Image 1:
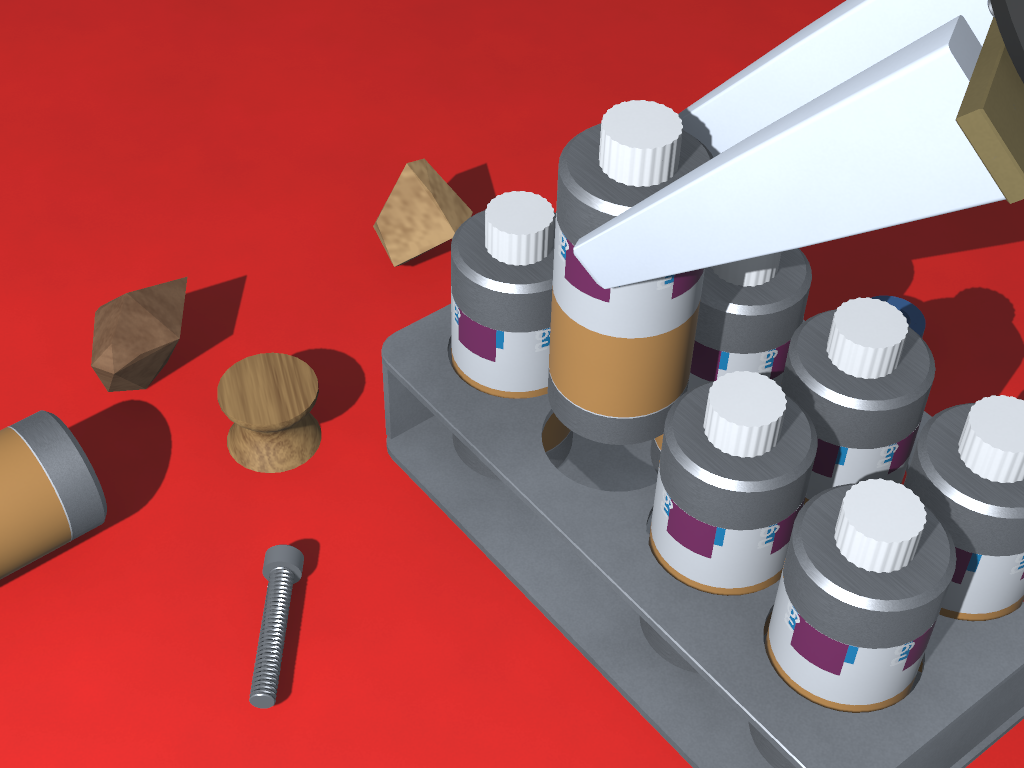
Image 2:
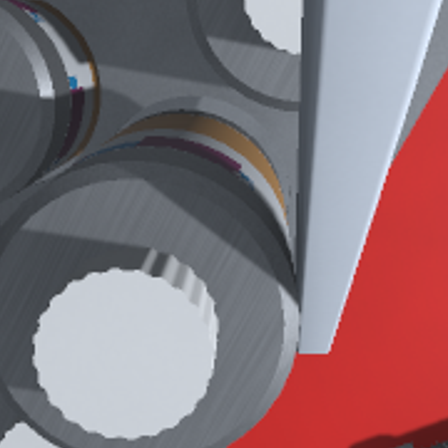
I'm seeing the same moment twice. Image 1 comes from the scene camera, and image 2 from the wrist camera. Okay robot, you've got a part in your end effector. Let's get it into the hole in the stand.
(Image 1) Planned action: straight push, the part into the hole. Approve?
Yes. It's lined up and straight, so push it straight in.
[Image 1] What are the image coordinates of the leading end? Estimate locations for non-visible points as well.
(616, 397)
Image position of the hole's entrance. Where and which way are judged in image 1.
(613, 436)
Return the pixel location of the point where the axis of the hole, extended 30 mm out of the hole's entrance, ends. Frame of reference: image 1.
(619, 368)
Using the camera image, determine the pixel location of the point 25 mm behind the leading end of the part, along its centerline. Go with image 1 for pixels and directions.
(621, 338)
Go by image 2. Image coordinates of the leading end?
(186, 206)
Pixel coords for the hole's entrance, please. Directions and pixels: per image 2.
(193, 193)
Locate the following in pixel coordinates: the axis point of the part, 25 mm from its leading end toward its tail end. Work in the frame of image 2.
(176, 228)
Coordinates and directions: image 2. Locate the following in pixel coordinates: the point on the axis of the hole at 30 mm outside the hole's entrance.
(183, 215)
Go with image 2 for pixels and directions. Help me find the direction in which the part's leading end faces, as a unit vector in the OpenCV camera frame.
[-0.01, -0.26, 0.97]
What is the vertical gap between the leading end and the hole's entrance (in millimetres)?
17.0
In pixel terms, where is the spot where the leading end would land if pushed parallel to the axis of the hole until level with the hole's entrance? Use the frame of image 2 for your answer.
(191, 194)
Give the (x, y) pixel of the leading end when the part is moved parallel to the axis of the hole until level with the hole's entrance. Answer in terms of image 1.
(612, 435)
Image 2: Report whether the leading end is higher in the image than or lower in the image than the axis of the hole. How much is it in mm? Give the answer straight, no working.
0.3 mm lower
